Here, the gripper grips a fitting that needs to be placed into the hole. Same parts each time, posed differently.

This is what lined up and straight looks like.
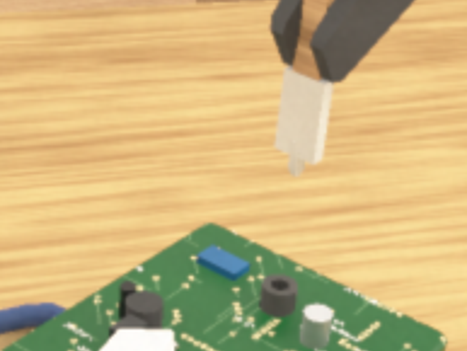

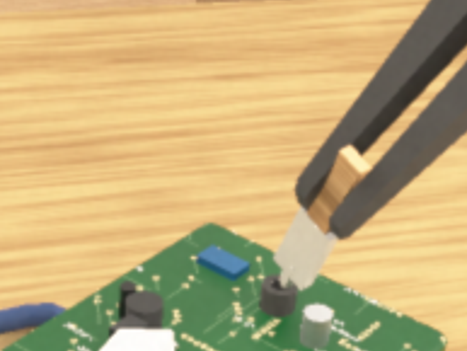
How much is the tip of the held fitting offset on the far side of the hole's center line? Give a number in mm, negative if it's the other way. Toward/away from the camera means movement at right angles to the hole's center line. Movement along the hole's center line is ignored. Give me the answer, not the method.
0
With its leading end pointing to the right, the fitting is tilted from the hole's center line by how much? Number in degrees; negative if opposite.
-14
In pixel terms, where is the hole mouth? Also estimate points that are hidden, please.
(280, 284)

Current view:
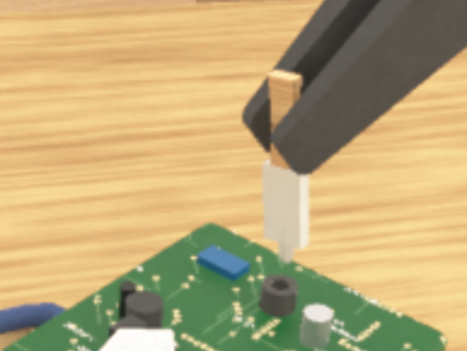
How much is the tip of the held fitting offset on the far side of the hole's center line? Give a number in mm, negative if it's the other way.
1
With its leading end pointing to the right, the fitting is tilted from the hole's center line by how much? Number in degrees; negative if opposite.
7
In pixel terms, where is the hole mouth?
(280, 284)
